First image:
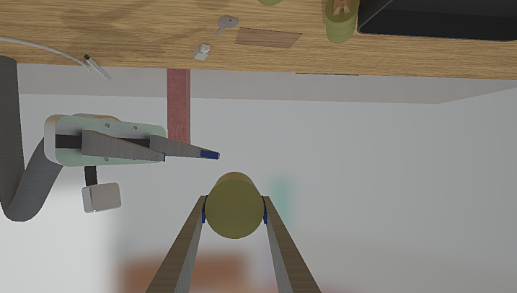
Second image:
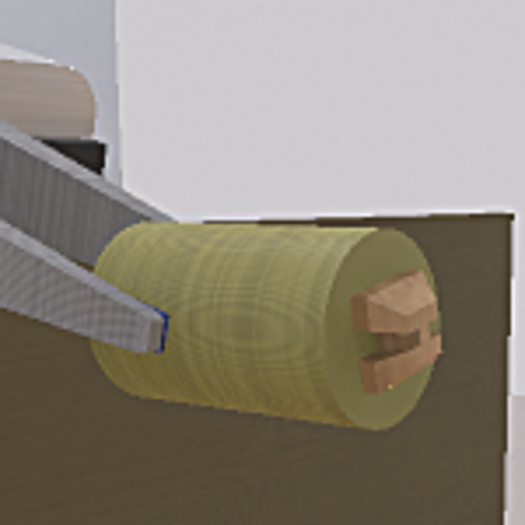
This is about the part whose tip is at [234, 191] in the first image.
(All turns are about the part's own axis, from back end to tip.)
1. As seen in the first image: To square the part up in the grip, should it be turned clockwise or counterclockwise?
Counterclockwise
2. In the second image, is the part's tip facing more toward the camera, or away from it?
Toward
